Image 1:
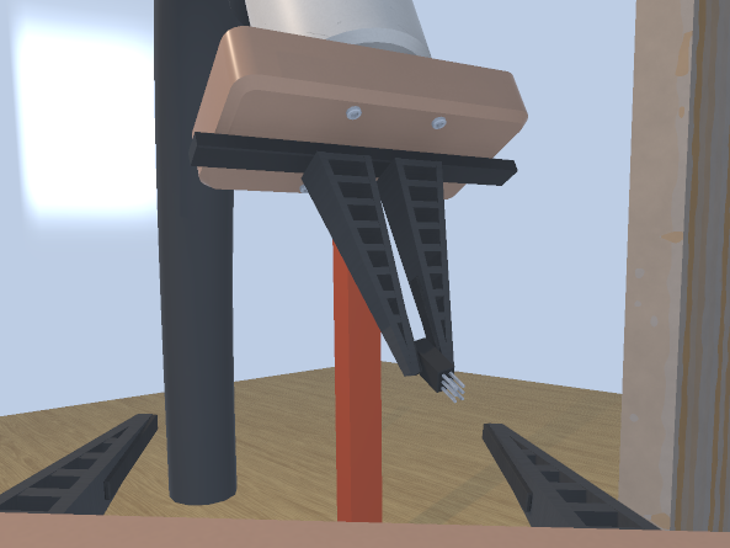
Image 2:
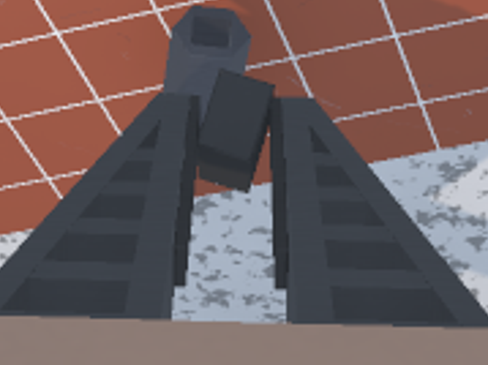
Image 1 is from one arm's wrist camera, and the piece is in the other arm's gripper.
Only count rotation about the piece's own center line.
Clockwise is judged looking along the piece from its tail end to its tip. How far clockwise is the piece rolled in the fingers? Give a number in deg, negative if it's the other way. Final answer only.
16

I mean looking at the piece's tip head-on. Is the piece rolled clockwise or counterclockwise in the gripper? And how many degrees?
counterclockwise, 16°

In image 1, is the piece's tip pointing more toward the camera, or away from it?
toward
